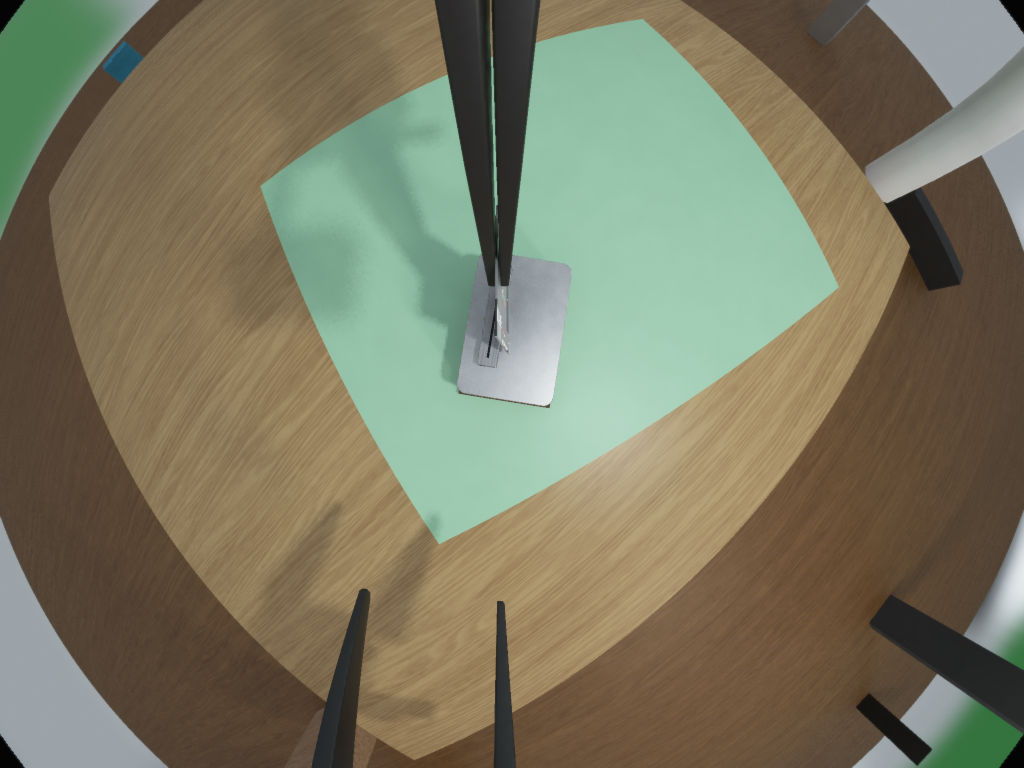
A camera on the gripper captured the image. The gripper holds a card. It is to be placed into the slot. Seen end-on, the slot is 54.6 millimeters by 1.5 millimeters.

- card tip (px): [508, 310]
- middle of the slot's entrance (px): [494, 313]
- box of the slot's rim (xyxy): [486, 272, 503, 356]
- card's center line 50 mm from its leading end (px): [502, 289]
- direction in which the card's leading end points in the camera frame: [0.05, 0.01, 1.00]
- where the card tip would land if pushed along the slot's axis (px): [508, 310]
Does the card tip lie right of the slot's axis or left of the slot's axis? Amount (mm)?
right, 8.4 mm
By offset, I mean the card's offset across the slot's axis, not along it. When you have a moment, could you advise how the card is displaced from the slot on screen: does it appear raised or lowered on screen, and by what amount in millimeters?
Raised, 1.8 mm
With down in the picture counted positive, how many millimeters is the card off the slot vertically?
-1.8 mm
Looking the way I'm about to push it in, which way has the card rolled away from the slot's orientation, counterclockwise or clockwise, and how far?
Counterclockwise, 9°.
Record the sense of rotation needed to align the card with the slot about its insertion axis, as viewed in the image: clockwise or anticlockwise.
clockwise
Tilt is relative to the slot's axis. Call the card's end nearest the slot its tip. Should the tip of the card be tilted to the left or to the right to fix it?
The tip should be tilted to the left.
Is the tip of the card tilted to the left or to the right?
The tip is tilted to the right.
